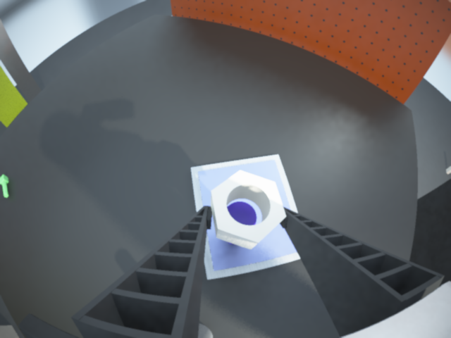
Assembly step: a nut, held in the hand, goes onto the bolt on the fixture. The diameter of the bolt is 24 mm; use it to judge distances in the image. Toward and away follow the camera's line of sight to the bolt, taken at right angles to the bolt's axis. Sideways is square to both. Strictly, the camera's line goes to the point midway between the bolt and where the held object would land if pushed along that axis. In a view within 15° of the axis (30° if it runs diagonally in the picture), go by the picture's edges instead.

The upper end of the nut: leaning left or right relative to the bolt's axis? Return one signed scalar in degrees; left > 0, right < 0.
-2
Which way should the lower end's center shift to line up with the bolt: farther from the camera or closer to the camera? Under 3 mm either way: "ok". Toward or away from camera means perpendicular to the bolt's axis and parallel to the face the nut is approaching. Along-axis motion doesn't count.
ok
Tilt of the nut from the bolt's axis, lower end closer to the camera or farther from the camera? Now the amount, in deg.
5° closer
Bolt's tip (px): (240, 216)
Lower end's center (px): (242, 216)
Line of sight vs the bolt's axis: 16°
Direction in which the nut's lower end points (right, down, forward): [-0.08, 0.54, 0.84]
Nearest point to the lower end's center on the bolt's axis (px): (241, 213)
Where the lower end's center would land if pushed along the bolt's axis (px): (241, 219)
